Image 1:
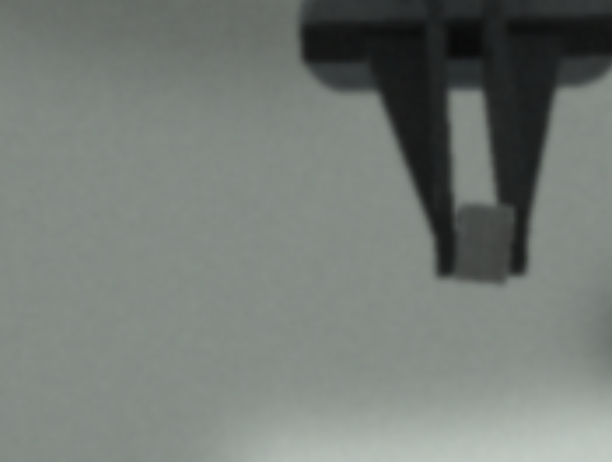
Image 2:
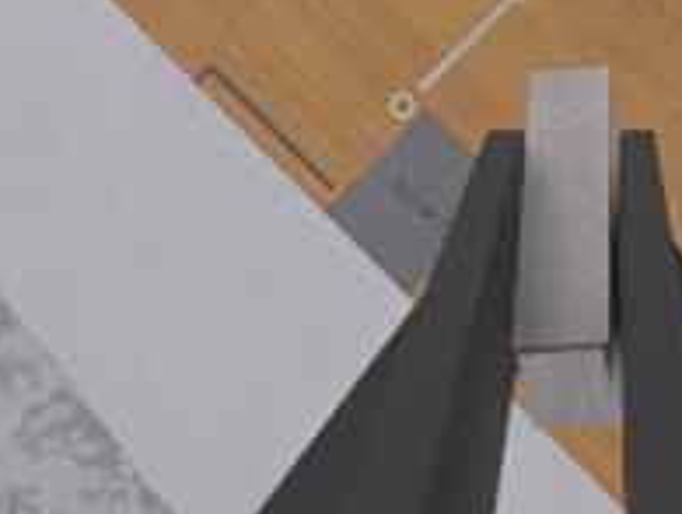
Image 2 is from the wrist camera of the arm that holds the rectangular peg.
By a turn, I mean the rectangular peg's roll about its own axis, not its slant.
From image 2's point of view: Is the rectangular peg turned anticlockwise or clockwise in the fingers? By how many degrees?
6° anticlockwise

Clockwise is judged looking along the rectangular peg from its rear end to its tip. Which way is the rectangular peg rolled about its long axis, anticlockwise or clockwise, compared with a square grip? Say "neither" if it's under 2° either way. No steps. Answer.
Anticlockwise

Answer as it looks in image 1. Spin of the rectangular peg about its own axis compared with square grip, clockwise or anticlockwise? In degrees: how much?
6° clockwise
